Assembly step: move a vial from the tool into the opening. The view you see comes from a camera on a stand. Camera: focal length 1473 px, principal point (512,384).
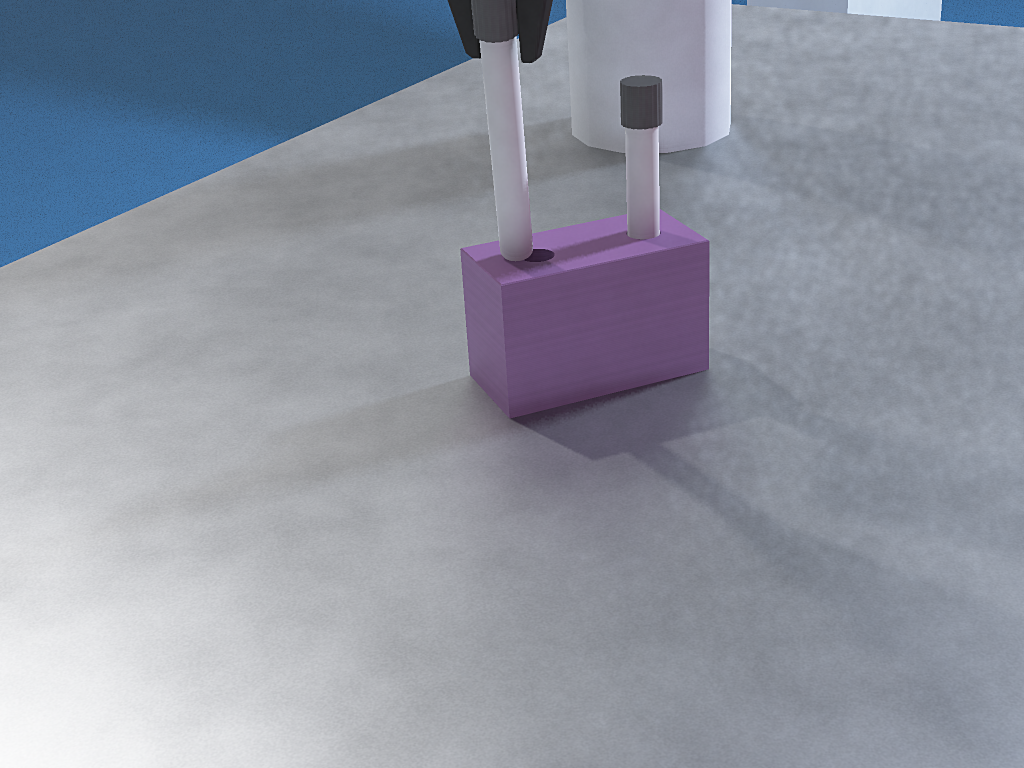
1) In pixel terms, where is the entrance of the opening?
(537,255)

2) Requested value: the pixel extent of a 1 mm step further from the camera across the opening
1.2

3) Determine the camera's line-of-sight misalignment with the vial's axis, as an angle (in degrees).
54°

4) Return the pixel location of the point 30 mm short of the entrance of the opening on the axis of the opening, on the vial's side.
(532,163)

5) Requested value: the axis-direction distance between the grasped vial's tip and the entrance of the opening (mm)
1.3 mm

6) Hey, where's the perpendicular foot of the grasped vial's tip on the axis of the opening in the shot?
(537,251)

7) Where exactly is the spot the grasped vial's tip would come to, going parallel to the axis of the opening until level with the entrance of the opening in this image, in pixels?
(517,256)

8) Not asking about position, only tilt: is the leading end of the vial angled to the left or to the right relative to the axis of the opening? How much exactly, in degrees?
Right, 1°

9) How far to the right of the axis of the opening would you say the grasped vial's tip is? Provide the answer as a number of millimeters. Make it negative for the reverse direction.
-6.3

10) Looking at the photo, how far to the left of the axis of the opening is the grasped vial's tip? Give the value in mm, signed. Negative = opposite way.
6.3

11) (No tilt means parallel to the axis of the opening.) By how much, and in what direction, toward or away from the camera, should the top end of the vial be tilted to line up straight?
14° away from the camera

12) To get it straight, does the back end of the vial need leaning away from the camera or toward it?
Away from the camera

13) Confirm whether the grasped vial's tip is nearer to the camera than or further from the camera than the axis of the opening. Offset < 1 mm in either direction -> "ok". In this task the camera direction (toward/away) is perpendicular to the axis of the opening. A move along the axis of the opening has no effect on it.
ok

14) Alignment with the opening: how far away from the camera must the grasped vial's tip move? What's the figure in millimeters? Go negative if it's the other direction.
-0.3
